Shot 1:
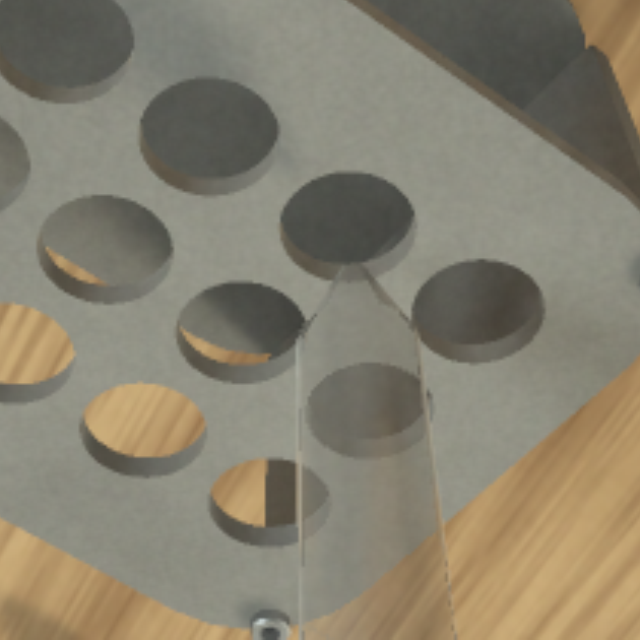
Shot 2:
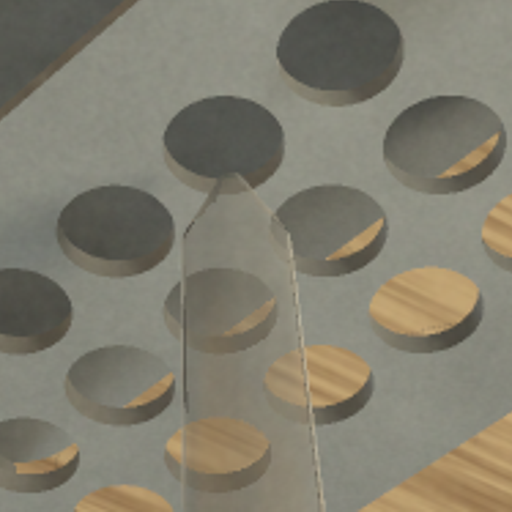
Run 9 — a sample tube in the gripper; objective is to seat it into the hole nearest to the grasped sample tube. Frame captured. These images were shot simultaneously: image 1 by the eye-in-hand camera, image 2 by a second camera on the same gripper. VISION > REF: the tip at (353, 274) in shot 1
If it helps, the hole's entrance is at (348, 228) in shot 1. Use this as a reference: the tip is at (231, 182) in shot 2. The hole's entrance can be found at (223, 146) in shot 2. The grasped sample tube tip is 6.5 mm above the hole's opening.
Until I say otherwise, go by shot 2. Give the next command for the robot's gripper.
It's lined up and straight, so push it straight in.
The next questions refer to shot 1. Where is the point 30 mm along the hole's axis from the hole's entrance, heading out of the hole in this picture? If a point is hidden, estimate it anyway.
(362, 455)
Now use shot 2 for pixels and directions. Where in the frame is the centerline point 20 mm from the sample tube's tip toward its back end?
(240, 321)
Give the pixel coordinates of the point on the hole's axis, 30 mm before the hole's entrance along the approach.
(236, 351)
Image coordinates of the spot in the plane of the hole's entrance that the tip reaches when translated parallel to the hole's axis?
(228, 144)
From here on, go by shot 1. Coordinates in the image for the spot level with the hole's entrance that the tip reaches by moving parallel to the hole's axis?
(350, 232)
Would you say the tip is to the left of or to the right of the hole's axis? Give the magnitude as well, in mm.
0 mm
